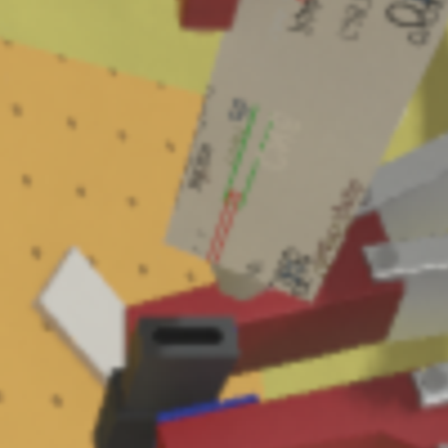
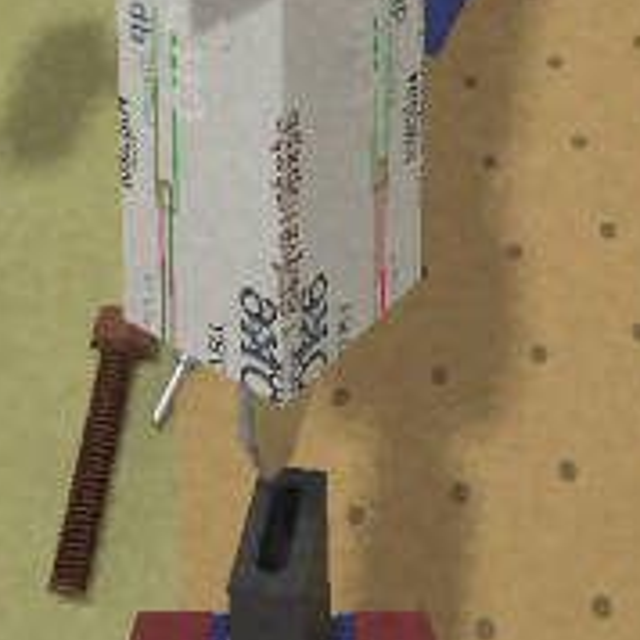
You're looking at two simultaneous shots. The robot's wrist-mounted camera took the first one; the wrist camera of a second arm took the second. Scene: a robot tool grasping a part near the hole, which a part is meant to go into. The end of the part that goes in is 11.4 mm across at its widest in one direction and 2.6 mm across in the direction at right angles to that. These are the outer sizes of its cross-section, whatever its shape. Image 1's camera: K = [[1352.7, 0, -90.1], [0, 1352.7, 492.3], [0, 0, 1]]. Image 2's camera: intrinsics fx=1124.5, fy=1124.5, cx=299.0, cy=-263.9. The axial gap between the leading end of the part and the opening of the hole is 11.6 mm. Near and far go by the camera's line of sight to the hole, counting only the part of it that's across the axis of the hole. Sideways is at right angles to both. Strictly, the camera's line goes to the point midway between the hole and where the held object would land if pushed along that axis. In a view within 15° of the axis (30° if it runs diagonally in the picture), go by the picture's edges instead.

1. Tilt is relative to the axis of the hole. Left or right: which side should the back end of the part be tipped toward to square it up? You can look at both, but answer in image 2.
Left

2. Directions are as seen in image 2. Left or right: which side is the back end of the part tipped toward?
Right

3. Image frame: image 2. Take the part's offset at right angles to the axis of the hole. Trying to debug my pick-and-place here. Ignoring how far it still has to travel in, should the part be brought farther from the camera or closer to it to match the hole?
Farther

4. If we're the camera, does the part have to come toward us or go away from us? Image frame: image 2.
away from us

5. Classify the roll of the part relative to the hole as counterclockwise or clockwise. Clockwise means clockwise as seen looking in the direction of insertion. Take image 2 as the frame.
Clockwise
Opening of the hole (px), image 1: [188, 335]
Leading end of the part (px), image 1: [232, 294]
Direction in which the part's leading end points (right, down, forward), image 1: [0.00, 0.43, 0.90]
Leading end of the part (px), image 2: [276, 466]
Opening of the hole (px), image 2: [279, 525]
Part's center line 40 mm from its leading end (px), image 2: [275, 106]
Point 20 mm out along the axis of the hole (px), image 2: [274, 359]
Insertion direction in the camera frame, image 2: [0.03, 0.99, 0.13]
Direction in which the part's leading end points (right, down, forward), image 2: [0.00, 0.99, 0.13]
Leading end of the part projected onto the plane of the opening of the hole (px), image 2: [280, 565]
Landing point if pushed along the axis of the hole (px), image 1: [217, 330]
